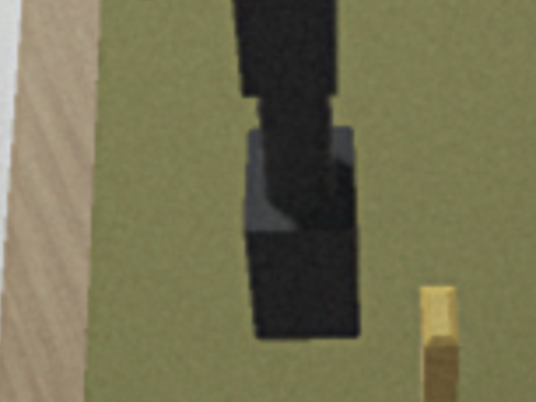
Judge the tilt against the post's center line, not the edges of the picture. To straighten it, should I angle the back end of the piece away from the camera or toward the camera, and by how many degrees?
Toward the camera, 21 degrees
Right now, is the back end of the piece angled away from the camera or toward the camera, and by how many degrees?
Away from the camera, 21 degrees
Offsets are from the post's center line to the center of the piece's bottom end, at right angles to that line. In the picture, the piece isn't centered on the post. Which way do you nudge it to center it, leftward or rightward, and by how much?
Rightward, 11.2 mm
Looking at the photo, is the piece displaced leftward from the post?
Yes
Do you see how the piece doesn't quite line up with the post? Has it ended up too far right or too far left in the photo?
It's ended up too far left.
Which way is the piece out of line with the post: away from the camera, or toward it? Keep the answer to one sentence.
It is out of line away from the camera.
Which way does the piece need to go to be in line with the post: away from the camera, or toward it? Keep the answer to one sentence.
It needs to go toward the camera.
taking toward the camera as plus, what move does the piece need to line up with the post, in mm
+1.7 mm
